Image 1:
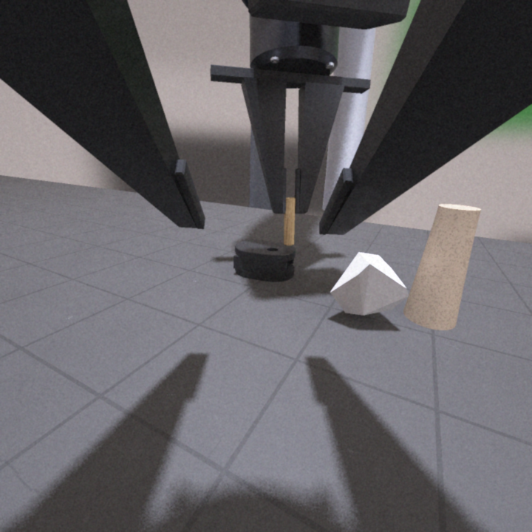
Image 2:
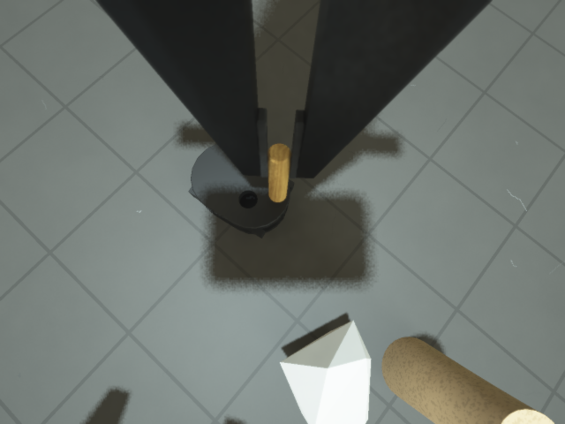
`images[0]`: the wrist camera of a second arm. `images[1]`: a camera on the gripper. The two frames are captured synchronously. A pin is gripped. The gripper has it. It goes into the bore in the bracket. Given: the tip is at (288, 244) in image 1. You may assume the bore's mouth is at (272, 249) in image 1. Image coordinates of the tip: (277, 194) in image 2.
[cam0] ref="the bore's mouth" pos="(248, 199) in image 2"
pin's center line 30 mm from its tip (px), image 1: (289, 204)
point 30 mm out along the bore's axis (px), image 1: (274, 209)
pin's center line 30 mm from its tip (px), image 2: (279, 159)
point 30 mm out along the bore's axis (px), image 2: (241, 177)
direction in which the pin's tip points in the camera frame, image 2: [-0.03, 0.34, 0.94]
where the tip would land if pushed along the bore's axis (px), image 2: (277, 196)
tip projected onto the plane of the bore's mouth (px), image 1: (288, 248)
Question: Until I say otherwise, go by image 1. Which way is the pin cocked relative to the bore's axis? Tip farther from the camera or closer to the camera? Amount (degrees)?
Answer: closer, 7°
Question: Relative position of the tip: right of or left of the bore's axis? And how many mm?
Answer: right, 12 mm
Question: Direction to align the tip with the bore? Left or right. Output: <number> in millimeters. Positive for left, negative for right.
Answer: 12
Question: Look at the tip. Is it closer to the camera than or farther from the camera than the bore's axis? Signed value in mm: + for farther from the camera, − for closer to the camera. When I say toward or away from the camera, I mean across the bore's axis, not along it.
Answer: 5
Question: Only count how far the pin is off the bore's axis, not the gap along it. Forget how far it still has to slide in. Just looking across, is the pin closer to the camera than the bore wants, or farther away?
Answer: farther away
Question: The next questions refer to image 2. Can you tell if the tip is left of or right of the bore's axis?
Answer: right
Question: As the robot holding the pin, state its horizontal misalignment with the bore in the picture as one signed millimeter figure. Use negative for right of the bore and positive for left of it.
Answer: -13 mm
